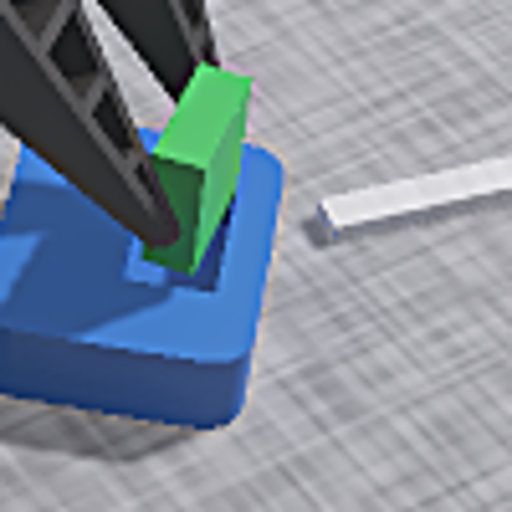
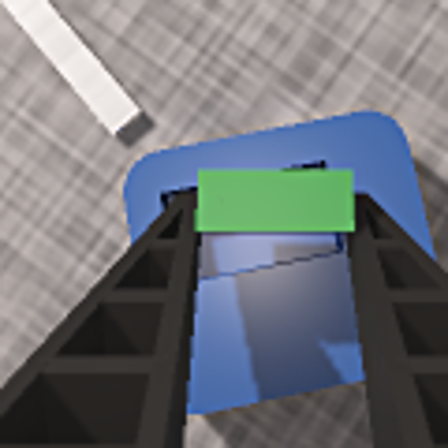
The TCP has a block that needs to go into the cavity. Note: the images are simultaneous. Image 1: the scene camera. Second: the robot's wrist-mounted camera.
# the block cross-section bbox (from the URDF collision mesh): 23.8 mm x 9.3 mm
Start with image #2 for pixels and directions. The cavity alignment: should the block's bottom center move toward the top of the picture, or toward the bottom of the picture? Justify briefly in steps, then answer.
Bottom at (271, 206), cavity at (251, 222)
Gap along the axis ≈ 4.3 mm
Pushed straight in, it lands at (271, 207)
Its miss has a component of 14.4 px toward the top of the picture
Scale that way ≈ 5.53 px/mm
Offset = 14.4 / 5.53 = 2.6 mm
So: down
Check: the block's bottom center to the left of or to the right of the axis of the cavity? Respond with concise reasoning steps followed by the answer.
Bottom at (271, 206), cavity at (251, 222)
Gap along the axis ≈ 4.3 mm
Pushed straight in, it lands at (271, 207)
Its miss has a component of 19.7 px right
Scale that way ≈ 5.43 px/mm
Offset = 19.7 / 5.43 = 3.6 mm
So: right
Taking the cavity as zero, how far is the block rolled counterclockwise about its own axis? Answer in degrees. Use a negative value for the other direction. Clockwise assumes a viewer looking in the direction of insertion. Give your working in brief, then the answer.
Across its bottom, its midline runs from (205, 206) to (337, 206)
Matched to the cavity, that would run from (206, 219) to (336, 194)
So it's rolled about 11° clockwise
So: -11
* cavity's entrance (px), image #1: (180, 222)
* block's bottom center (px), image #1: (189, 222)
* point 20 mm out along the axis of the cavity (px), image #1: (190, 140)
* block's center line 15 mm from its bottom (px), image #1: (197, 160)
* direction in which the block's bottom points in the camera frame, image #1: [0.06, 0.66, 0.75]
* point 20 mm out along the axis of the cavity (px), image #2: (251, 219)
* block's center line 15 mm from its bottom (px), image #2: (273, 203)
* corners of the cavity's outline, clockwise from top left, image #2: (159, 193), (325, 160), (344, 251), (175, 286)
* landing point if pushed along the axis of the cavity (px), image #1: (187, 240)
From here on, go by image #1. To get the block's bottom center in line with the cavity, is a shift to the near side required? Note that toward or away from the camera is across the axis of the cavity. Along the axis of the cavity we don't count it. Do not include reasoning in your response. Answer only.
no
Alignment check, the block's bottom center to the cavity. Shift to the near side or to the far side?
far side
